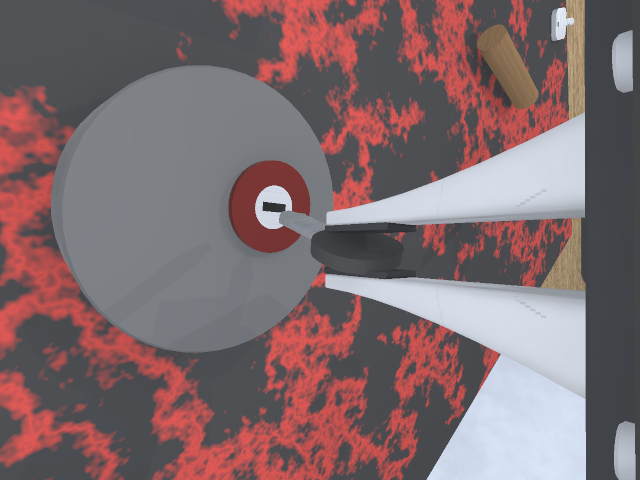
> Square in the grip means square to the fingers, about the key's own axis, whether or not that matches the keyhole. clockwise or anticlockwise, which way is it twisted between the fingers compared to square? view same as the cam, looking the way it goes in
anticlockwise
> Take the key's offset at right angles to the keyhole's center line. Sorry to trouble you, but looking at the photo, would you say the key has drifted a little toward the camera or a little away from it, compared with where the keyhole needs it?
toward
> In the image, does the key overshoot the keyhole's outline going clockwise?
No.
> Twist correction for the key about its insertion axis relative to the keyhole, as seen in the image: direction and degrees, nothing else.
clockwise 12°
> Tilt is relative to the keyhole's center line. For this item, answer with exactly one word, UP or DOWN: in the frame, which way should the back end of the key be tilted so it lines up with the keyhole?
UP
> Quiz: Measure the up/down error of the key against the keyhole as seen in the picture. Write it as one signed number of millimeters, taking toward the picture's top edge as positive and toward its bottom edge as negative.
-1.6 mm
